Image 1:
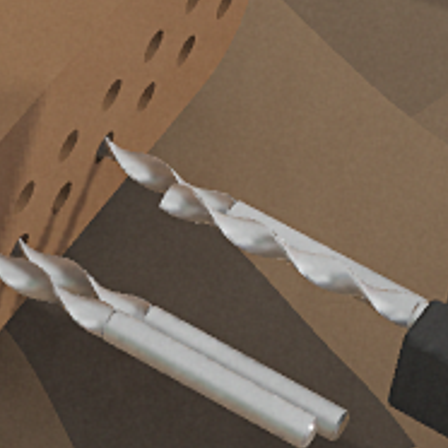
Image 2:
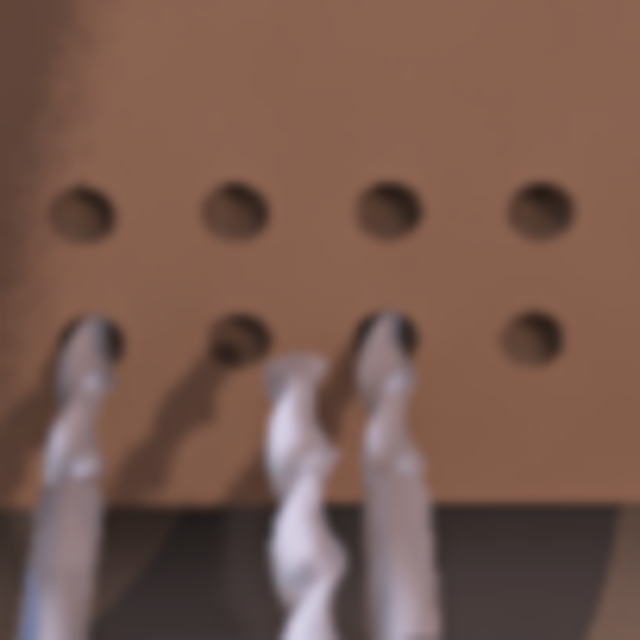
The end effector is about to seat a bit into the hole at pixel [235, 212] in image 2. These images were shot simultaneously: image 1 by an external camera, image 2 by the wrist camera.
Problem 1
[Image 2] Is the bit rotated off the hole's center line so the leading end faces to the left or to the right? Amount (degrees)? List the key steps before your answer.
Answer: Leading end at (294, 367)
20 mm back along its center line: (310, 573)
If it were straight, that would be at (294, 574)
The difference has a component of 16.6 px to the right
At about 19.15 px/mm, that's 16.6 / 19.15 = 0.9 mm
Its rear end leans asin(0.9 / 20) = 3° that way, so its leading end points to the left
Final answer: 3° left
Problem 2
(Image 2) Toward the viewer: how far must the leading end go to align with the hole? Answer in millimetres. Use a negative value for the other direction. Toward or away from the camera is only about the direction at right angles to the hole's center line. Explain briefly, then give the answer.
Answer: Image 2: leading end at (294, 367), hole at (235, 212)
Image 1: leading end at (167, 194), hole at (68, 146)
Let g be the gap along the axis, d the offset away from image 2's camera, and s the offset to the right in image 2
s ≈ 3.9 mm
In image 2 it looks 9.1 mm out along the axis: 0.48 g + 0.88 d - 0.03 s = 9.1
In image 1 it looks 12.8 mm out along the axis: 0.96 g + 0.22 d + 0.18 s = 12.8
Solving: g = 11.7 mm, d = 4.1 mm
Final answer: 4.1
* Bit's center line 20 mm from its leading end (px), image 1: (321, 270)
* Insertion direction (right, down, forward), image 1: [-0.81, -0.44, 0.38]
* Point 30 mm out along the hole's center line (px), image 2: (221, 490)
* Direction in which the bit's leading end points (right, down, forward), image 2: [-0.06, -0.71, 0.70]
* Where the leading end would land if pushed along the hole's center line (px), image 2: (294, 269)
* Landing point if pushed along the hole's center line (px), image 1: (82, 149)
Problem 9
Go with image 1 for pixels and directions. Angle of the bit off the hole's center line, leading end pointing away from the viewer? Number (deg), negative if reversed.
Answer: -2
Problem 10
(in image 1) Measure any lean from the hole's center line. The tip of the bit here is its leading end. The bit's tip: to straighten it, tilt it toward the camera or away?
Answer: Away, by 2°.
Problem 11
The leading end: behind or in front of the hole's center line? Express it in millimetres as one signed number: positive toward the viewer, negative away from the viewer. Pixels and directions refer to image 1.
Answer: -5.6
